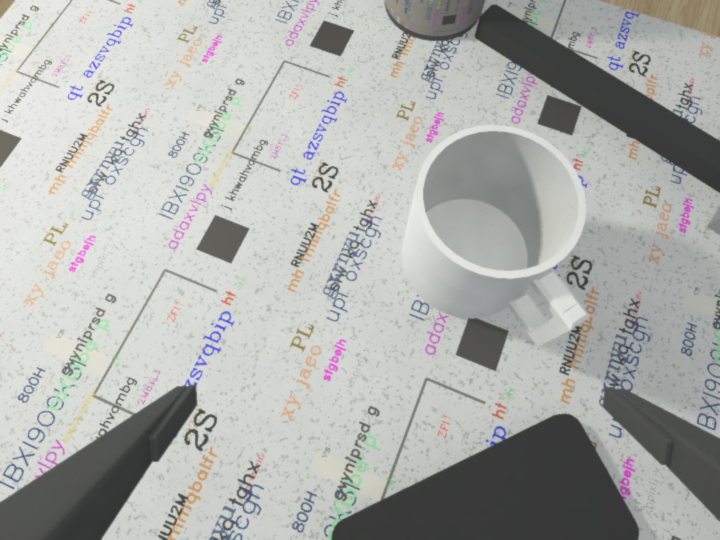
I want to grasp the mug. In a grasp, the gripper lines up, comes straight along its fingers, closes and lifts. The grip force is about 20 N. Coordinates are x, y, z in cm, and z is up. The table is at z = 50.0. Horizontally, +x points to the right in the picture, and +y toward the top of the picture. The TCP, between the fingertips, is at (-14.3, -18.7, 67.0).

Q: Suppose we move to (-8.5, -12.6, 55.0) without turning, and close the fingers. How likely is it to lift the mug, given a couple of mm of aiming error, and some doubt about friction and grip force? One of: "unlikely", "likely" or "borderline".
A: likely

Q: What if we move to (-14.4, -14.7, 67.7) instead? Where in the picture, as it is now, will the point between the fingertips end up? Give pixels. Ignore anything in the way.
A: (392, 227)

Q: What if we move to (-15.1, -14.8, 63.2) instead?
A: (362, 283)

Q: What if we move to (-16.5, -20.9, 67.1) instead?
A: (301, 494)
